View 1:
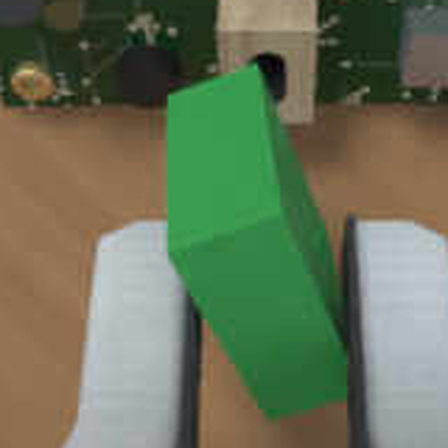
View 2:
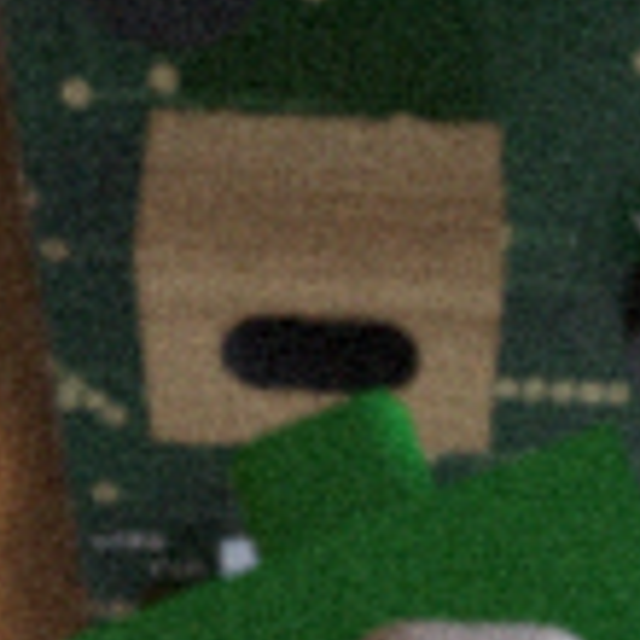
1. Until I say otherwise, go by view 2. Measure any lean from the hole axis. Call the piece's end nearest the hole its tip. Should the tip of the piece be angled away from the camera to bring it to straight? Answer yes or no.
yes

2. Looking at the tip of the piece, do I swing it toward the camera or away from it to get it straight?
Away

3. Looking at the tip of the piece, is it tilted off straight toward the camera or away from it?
Toward

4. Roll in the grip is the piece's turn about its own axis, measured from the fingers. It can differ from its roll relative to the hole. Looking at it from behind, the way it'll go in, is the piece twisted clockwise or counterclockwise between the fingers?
counterclockwise

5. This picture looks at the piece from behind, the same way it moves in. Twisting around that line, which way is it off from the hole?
Counterclockwise.

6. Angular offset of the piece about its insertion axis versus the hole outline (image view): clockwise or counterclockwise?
counterclockwise

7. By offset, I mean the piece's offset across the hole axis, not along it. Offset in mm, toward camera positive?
2 mm

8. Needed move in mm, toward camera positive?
-2 mm

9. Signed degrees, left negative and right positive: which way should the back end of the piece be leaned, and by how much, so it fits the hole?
-16°
